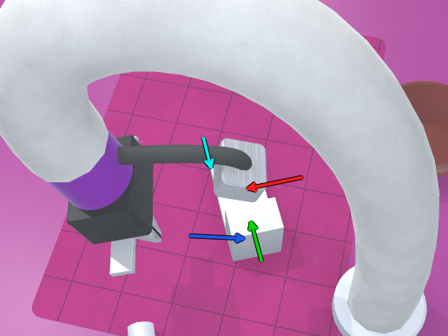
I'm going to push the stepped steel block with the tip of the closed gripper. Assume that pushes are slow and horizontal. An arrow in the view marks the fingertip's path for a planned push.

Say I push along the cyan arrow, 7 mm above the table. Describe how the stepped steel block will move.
It slides along with almost no turn.
